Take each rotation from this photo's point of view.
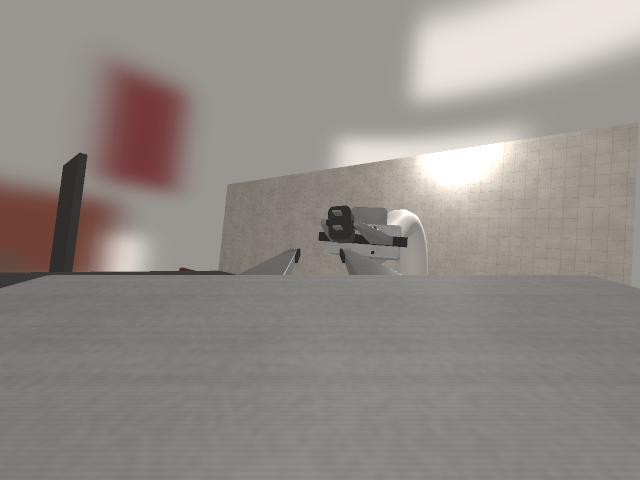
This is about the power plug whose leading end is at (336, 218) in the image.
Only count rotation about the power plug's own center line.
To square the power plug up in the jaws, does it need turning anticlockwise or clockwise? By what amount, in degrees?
7° clockwise
